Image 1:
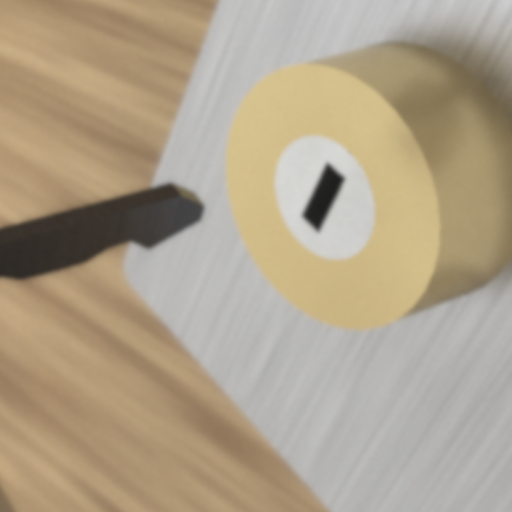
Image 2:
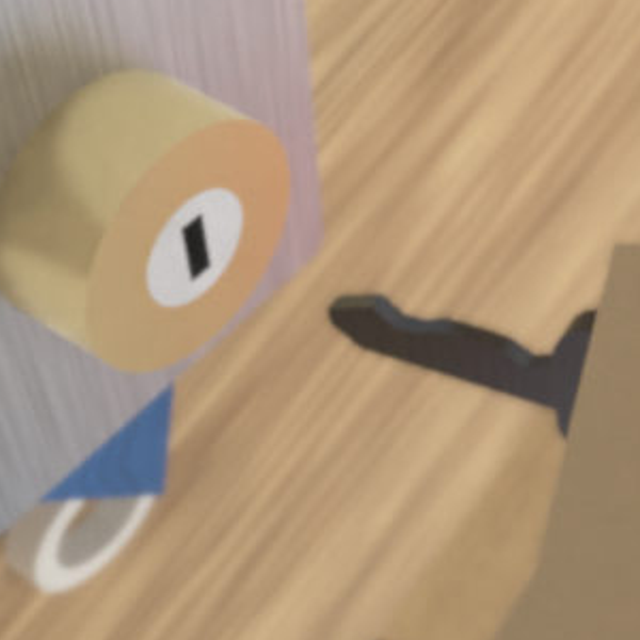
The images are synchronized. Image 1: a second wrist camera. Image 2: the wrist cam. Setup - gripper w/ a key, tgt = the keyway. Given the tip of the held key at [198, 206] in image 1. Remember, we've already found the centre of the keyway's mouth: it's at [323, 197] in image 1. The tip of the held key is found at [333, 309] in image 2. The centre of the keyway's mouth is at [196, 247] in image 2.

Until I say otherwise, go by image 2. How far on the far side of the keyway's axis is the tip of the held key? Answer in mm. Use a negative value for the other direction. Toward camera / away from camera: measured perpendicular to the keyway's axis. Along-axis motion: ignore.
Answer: 3
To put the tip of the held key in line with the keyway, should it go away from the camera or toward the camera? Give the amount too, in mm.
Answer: toward, 3 mm
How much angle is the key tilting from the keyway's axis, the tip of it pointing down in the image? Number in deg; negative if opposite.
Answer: 11
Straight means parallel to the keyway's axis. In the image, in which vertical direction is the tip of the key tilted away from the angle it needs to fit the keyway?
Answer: Down
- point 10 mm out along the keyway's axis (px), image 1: [248, 221]
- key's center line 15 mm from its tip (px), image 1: [57, 244]
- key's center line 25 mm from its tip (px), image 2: [568, 382]
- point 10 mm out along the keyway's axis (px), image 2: [275, 292]
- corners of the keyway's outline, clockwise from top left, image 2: [180, 228], [201, 212], [210, 266], [191, 282]
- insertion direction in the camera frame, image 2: [-0.86, -0.43, 0.27]
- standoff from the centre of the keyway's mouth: 15 mm
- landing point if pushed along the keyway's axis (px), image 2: [215, 243]
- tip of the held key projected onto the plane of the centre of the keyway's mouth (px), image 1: [311, 172]
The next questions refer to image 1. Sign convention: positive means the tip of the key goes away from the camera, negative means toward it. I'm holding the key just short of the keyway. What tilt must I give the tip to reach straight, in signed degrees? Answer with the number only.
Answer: 11
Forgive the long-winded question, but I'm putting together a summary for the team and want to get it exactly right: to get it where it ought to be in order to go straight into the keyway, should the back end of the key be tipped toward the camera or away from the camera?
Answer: Toward
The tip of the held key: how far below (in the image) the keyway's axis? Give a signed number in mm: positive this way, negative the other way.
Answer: -3
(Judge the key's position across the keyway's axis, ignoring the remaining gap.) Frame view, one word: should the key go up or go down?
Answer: down
